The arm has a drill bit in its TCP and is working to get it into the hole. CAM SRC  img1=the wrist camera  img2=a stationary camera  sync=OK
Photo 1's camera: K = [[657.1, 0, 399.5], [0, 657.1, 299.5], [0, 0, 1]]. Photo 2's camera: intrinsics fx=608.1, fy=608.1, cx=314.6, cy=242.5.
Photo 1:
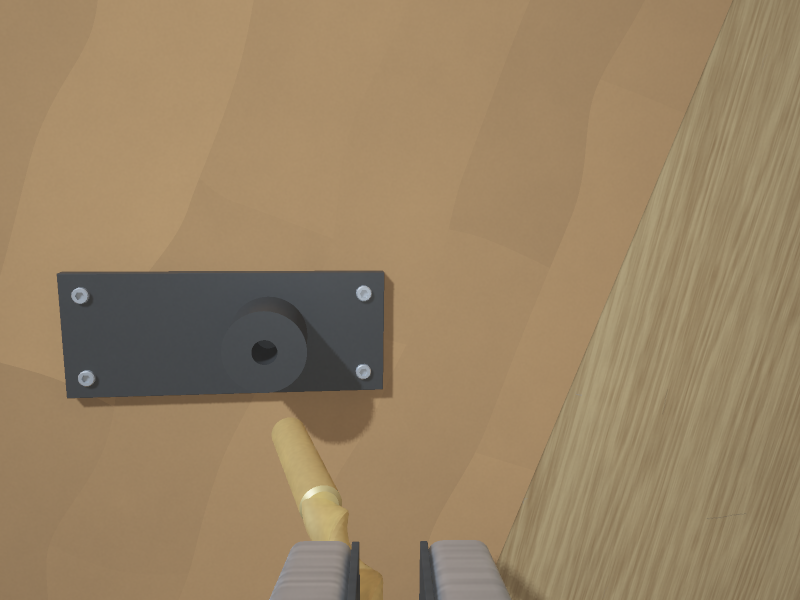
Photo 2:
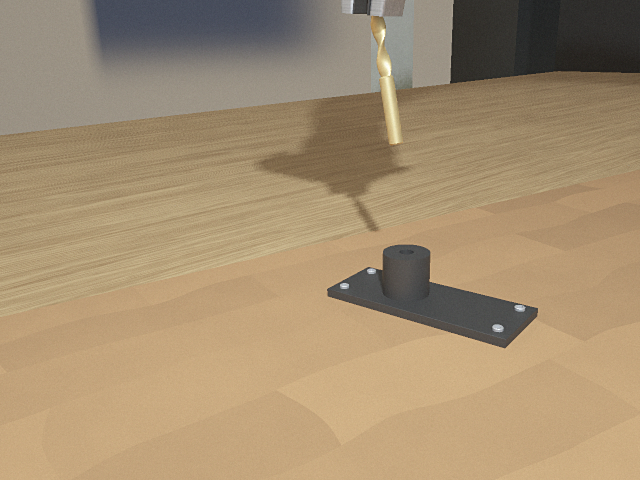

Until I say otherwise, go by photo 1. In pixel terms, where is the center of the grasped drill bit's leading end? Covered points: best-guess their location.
(288, 432)
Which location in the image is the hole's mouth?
(264, 352)
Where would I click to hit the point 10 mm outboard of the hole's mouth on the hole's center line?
(261, 364)
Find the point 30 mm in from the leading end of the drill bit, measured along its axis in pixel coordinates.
(326, 517)
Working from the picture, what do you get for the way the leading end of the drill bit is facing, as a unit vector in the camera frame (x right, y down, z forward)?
[-0.32, -0.18, 0.93]
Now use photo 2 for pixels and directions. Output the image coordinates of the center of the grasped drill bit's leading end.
(396, 144)
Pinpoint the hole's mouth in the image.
(406, 252)
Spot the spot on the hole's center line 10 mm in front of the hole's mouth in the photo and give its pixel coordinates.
(406, 229)
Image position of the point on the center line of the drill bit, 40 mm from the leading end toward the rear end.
(380, 43)
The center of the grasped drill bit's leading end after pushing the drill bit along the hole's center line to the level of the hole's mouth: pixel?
(395, 247)
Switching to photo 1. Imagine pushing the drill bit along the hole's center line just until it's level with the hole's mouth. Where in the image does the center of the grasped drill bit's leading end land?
(293, 360)
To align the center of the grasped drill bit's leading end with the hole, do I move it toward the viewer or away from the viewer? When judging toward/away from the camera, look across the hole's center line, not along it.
Toward
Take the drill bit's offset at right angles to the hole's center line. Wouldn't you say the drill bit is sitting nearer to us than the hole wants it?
No
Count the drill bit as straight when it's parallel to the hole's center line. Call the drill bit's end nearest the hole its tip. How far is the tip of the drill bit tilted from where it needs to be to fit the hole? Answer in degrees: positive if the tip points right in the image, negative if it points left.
-11°
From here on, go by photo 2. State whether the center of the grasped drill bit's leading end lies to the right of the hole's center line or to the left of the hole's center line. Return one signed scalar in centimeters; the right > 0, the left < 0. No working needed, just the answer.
-0.48
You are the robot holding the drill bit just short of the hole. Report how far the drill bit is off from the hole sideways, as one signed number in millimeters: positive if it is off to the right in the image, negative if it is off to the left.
-4.8 mm
